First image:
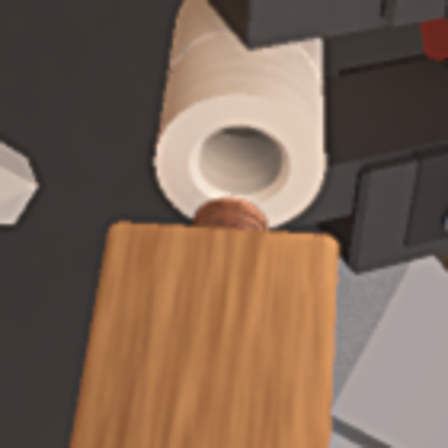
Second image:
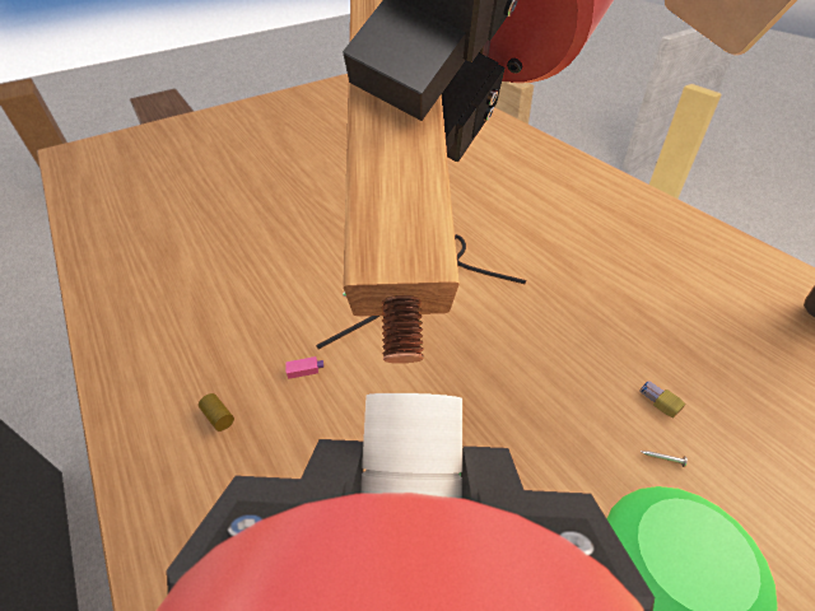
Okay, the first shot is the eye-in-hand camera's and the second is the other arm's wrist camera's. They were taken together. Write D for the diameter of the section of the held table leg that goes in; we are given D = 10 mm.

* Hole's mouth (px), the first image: (239, 166)
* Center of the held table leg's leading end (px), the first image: (229, 224)
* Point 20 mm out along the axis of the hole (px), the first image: (233, 267)
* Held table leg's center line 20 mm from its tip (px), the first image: (217, 343)
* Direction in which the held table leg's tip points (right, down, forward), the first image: [0.09, -0.70, 0.71]
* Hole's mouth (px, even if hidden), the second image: (414, 397)
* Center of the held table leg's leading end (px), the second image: (403, 360)
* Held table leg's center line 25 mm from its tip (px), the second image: (400, 260)
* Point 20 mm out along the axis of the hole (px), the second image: (416, 312)
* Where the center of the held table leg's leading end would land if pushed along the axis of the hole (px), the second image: (402, 397)
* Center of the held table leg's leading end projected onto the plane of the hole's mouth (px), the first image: (232, 182)

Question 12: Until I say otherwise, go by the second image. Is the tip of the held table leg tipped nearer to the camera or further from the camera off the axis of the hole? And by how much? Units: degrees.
Nearer, 1.5°

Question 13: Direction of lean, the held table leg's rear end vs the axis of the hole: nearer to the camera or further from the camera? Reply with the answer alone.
Further

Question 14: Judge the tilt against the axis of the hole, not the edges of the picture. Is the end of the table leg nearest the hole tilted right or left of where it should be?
right

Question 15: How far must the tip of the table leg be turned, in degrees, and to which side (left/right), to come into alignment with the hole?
4.1 degrees, left

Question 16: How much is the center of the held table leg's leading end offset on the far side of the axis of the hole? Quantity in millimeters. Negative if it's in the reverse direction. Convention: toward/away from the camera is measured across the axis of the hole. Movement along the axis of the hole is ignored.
0.8

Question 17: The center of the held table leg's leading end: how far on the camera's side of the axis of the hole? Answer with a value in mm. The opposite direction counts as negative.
-0.8

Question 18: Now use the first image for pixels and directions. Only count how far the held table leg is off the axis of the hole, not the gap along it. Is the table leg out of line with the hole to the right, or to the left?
left
